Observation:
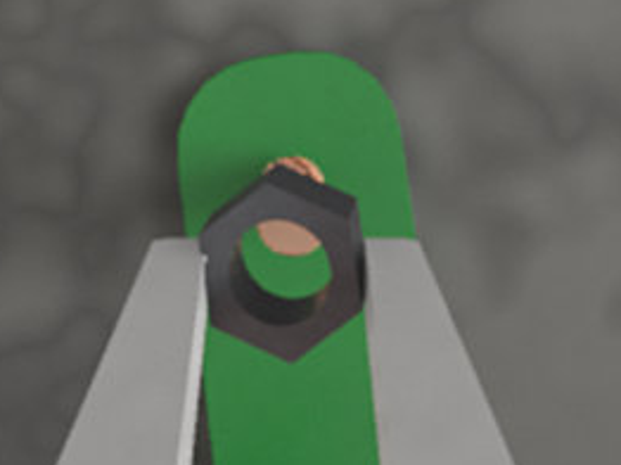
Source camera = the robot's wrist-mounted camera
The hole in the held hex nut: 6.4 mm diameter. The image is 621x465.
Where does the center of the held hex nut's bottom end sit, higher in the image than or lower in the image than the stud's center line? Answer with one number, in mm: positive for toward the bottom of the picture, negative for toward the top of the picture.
-1.2
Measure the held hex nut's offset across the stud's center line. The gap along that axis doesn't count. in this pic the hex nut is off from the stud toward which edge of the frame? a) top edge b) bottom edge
a
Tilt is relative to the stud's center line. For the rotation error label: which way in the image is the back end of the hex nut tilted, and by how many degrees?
Left, 8°
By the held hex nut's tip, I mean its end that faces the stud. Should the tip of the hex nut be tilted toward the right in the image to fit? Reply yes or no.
no
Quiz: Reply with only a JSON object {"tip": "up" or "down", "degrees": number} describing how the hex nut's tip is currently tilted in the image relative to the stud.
{"tip": "up", "degrees": 10}
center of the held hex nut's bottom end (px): (290, 247)
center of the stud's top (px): (292, 217)
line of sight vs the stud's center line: 7°
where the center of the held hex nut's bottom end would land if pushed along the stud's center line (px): (289, 202)
